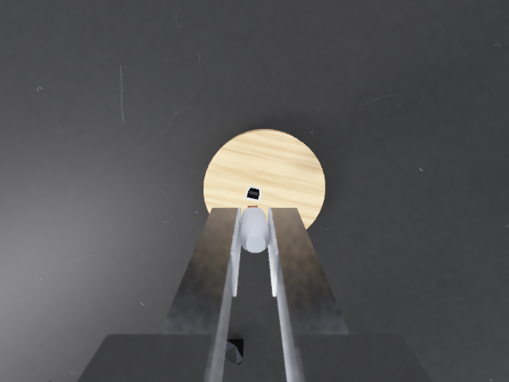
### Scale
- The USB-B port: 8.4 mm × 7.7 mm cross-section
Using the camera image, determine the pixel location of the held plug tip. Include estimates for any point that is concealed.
(252, 211)
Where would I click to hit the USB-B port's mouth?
(253, 193)
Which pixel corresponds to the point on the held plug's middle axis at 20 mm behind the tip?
(253, 222)
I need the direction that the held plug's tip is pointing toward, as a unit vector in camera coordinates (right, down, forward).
[-0.04, -0.23, 0.97]
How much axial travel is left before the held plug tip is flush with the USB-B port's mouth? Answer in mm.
26 mm
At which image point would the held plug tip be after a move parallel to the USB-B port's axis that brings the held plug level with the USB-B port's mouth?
(252, 196)
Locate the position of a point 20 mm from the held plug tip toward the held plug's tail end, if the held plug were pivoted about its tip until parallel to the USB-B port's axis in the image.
(252, 226)
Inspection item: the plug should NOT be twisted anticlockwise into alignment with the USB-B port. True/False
True
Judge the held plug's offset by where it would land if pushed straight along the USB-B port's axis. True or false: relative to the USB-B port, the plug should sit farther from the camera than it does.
False
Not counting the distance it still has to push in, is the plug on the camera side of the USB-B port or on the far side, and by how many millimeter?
On the far side, 3 mm.
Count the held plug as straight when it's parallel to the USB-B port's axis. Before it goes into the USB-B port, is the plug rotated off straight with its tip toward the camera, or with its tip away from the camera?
It's rotated with its tip away from the camera.
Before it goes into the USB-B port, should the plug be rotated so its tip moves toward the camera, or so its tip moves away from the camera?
It should be rotated so its tip moves toward the camera.
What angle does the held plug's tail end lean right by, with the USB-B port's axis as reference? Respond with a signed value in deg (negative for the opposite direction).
+2
